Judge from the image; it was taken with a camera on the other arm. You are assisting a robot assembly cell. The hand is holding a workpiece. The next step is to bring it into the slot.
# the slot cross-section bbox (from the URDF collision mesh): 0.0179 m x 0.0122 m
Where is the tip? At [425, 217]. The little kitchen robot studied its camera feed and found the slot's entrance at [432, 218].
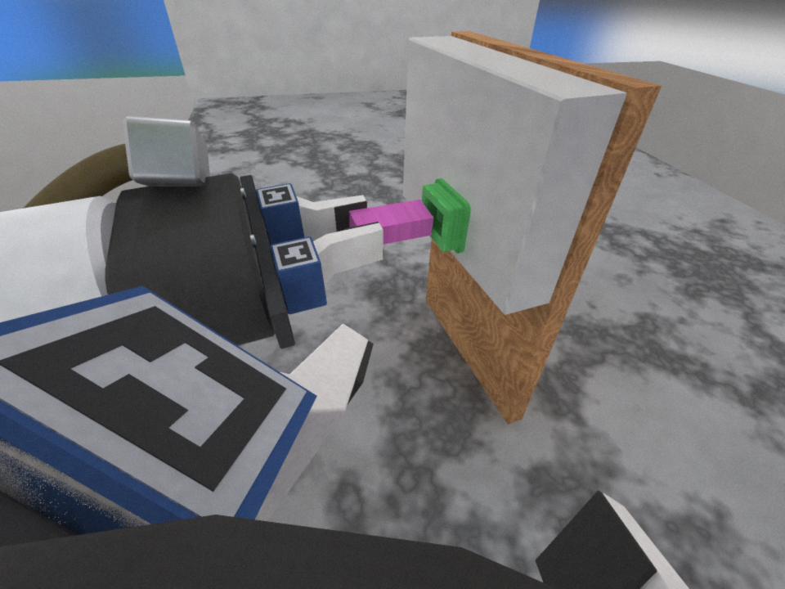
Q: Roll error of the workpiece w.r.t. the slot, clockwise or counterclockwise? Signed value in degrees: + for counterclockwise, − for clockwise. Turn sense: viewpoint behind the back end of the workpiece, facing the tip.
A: -6
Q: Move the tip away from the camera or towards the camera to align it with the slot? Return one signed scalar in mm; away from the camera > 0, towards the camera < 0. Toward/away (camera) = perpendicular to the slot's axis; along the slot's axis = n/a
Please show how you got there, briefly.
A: Tip at [425, 217], slot at [432, 218]
Gap along the axis ≈ 1.3 mm
Pushed straight in, it lands at [428, 216]
Its miss has a component of 4.4 px away from the camera
Scale that way ≈ 0.82 px/mm
Offset = 4.4 / 0.82 = 5.4 mm
Final answer: -5.4
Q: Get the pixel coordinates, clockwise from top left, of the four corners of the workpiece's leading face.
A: [420, 199], [434, 217], [431, 235], [418, 216]
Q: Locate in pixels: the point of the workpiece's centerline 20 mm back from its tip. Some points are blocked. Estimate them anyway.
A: [388, 223]
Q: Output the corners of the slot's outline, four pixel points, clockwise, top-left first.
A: [426, 198], [442, 215], [439, 238], [424, 220]
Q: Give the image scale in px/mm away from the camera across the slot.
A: 0.8
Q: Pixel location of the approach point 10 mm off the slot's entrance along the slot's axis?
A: [414, 221]
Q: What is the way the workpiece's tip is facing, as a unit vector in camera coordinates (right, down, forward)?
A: [0.94, -0.22, 0.28]
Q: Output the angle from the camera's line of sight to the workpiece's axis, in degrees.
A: 67 degrees
